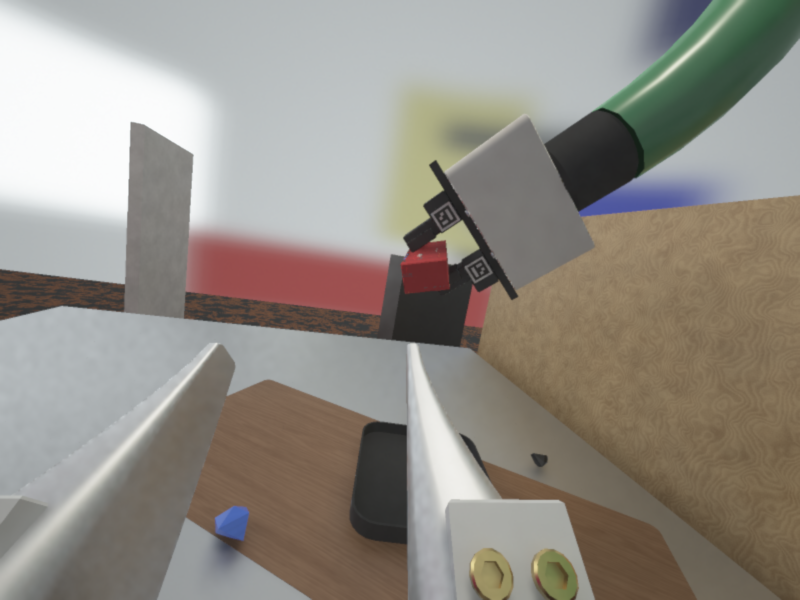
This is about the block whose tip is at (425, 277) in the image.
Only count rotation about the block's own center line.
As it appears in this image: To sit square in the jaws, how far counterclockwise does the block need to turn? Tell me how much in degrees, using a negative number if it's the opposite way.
26
